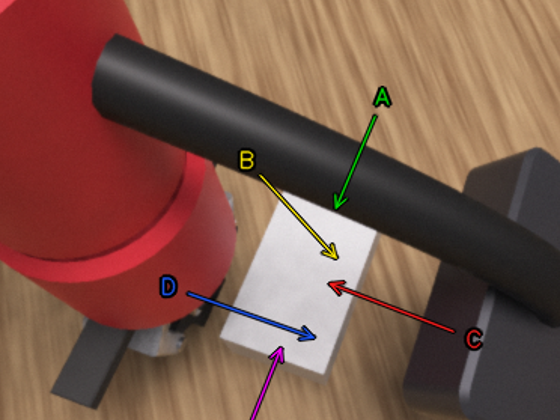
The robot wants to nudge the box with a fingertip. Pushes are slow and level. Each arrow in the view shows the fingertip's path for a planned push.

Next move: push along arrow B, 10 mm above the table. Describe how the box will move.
It slides, and turns clockwise by about 25° (seen from above).
